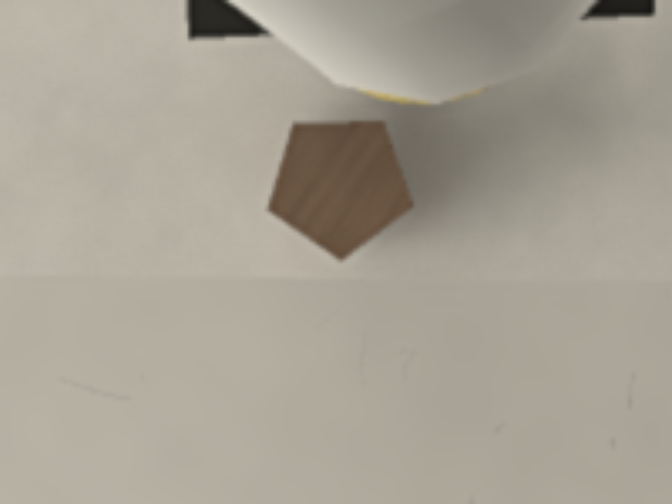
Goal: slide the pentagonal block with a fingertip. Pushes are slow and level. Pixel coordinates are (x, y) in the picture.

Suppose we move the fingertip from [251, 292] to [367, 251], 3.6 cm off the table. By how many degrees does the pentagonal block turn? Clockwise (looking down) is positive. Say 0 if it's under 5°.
-28
